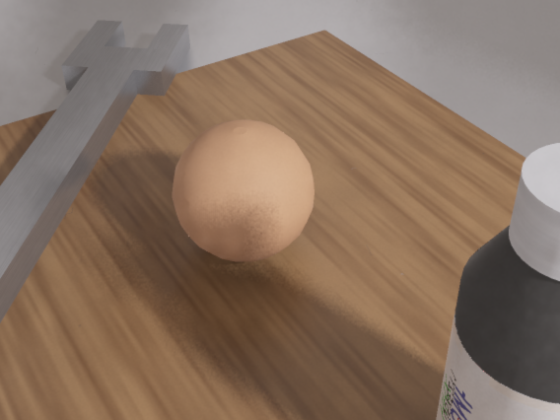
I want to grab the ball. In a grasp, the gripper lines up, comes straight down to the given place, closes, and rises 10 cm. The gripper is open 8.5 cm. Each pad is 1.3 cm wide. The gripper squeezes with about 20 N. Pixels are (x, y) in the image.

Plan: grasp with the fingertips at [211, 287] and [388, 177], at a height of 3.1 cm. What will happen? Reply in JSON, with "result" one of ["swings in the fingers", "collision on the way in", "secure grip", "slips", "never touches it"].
{"result": "never touches it"}
